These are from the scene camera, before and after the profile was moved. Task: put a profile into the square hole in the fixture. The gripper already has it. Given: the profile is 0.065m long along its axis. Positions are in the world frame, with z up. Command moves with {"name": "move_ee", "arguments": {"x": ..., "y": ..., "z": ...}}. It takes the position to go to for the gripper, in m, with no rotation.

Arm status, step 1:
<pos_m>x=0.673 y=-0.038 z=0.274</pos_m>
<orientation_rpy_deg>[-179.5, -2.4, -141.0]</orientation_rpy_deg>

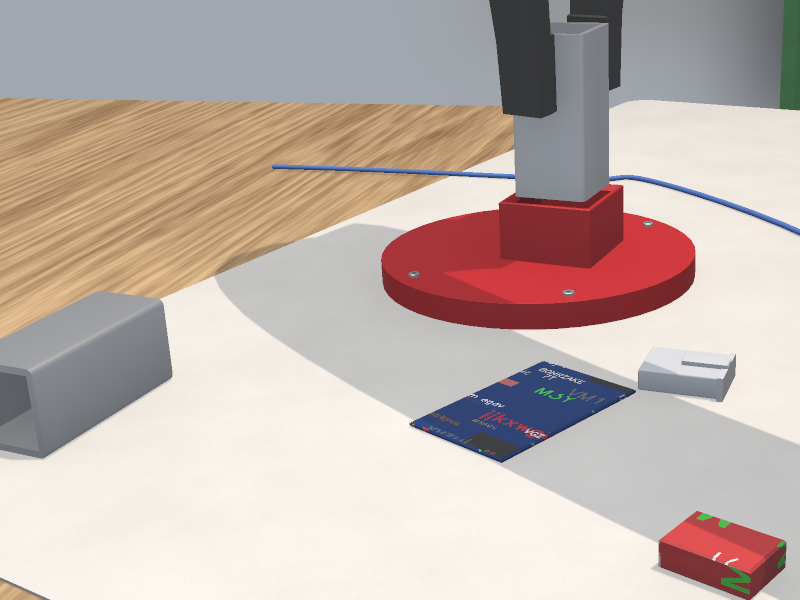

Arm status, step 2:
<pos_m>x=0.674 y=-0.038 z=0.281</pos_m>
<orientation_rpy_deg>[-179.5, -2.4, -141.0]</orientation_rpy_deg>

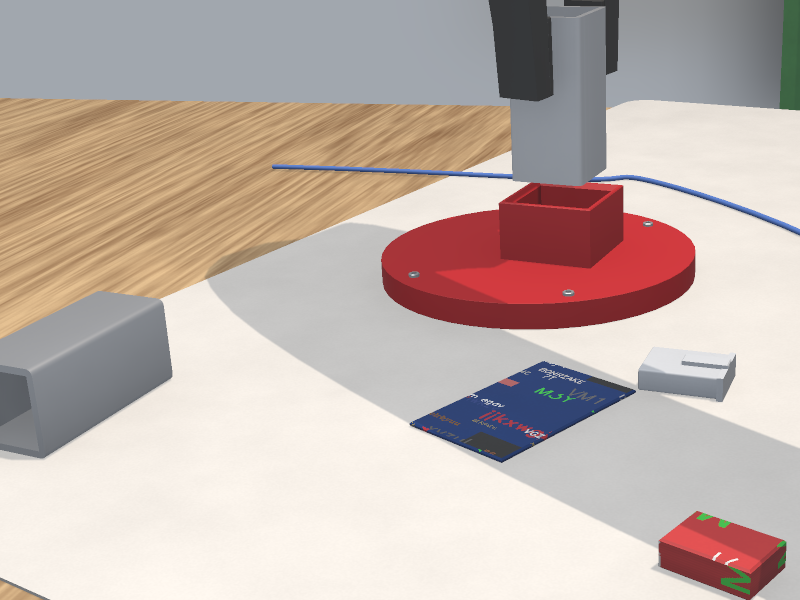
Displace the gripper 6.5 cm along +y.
{"name": "move_ee", "arguments": {"x": 0.674, "y": 0.027, "z": 0.281}}

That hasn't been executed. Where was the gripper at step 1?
x=0.673 y=-0.038 z=0.274
